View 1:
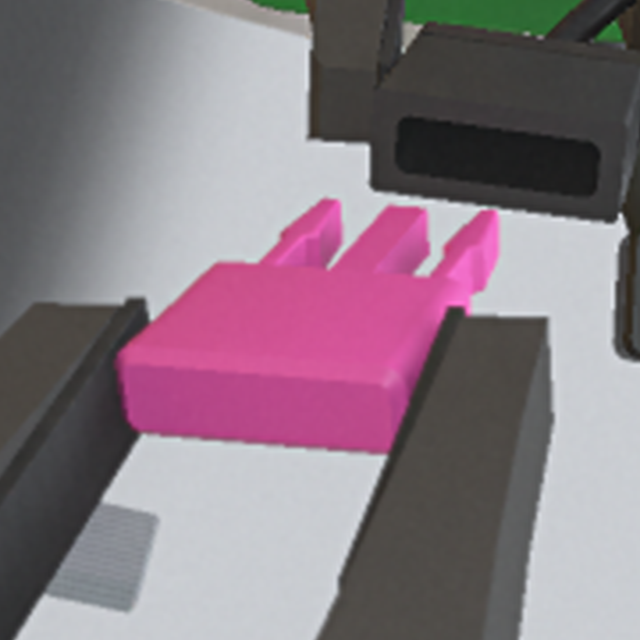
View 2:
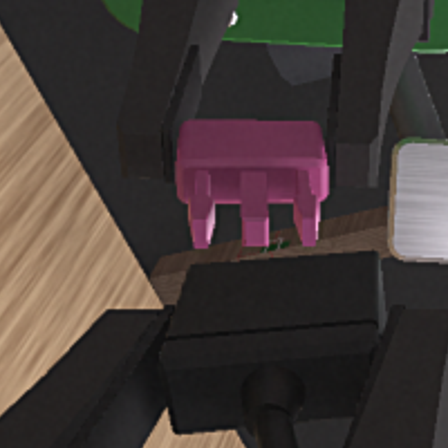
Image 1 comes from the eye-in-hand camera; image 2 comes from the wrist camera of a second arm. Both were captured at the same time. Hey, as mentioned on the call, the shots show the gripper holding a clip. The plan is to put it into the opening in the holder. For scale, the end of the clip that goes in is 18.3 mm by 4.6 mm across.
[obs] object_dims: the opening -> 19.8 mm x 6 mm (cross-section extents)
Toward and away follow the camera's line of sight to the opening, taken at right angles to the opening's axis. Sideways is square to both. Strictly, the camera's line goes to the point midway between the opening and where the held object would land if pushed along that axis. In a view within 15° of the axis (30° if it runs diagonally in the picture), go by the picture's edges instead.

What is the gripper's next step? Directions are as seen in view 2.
Tilt the clip's tail end 6° to the right, pivoting on its tip. Twist it 7° clockwise, as seen from its tail end. Shift the clip 6 mm to the right and 1 mm away from the viewer. Then slide it straight in.

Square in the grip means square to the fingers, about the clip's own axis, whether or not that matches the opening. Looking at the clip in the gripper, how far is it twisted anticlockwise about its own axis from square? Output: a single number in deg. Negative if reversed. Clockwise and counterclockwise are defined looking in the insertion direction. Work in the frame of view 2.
0
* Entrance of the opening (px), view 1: (497, 157)
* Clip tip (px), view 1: (410, 227)
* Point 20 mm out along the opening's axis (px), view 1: (458, 236)
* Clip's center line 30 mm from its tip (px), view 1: (283, 376)
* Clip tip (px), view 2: (255, 233)
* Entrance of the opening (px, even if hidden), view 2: (289, 292)
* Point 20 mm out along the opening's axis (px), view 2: (299, 227)
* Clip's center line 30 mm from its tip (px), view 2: (252, 151)
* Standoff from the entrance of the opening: 14 mm
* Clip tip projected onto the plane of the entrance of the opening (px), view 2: (245, 279)
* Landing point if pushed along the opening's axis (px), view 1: (440, 173)
